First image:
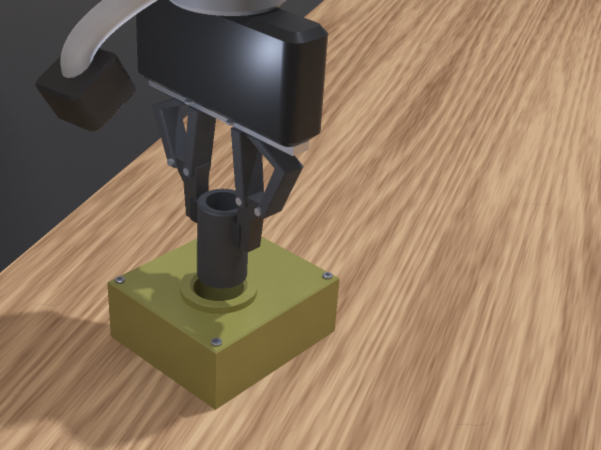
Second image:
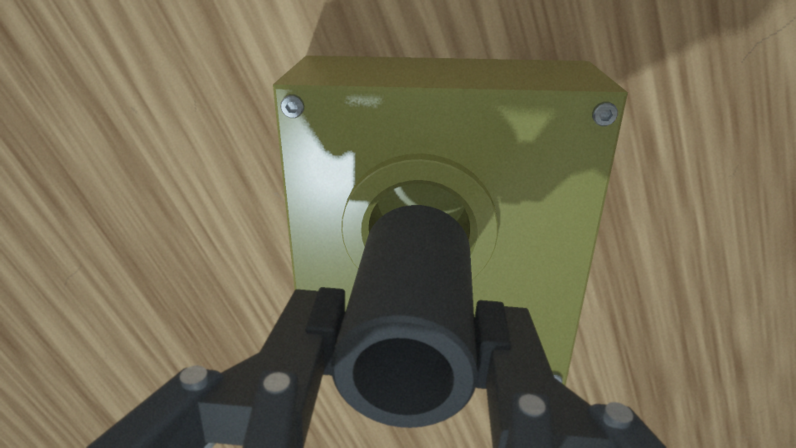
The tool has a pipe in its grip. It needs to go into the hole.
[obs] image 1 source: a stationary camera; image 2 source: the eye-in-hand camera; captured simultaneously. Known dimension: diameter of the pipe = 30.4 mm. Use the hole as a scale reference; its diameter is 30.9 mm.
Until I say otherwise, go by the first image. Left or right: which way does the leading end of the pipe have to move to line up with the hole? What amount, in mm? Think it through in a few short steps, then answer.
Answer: Tip at [222, 273], hole at [218, 284]
Gap along the axis ≈ 6.7 mm
Pushed straight in, it lands at [222, 282]
Its miss has a component of 3.0 px right
Scale that way ≈ 1.65 px/mm
Offset = 3.0 / 1.65 = 1.8 mm
Final answer: Left, 1.8 mm
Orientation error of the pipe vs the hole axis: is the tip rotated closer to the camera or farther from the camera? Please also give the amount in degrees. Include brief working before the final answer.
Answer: If it were straight, the pipe would be seen about 56° from end-on
It's seen about 54° from end-on
Its tail end leans 56 - 54 = 2° closer to the camera, so its tip points farther from the camera
Final answer: Farther, 2 degrees
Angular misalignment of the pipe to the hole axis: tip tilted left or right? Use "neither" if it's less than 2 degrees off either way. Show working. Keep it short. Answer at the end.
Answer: Tip at [222, 273]
50 mm back along its center line: [223, 203]
If it were straight, that would be at [223, 201]
The difference has a component of 0.5 px right
At about 1.74 px/mm, that's 0.5 / 1.74 = 0.3 mm
Its tail end leans asin(0.3 / 50) = 0° that way
Final answer: neither
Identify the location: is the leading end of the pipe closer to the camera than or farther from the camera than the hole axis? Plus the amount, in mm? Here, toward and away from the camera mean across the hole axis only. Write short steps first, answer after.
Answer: The first image: tip at [222, 273], hole at [218, 284]
The second image: tip at [417, 252], hole at [418, 233]
Let g be the gap along the axis, d the offset away from the first image's camera, and s the offset to the right in the first image
s ≈ 1.8 mm
In the first image it looks 6.5 mm out along the axis: 0.82 g + 0.57 d = 6.5
In the second image it looks 0.0 mm across the axis (right is positive): 0.74 d - 0.68 s = 0.0
Solving: g = 6.8 mm, d = 1.7 mm
Final answer: Farther, 1.7 mm
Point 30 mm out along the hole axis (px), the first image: [219, 242]
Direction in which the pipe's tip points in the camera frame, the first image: [-0.06, 0.84, 0.54]
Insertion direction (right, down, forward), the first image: [-0.05, 0.86, 0.52]
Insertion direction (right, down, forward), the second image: [0.07, -0.47, 0.88]
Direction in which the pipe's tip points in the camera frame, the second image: [0.09, -0.46, 0.88]
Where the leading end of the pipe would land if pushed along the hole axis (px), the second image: [418, 240]
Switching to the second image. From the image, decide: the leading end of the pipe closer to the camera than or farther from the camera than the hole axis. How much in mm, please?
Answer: Farther, 2.5 mm
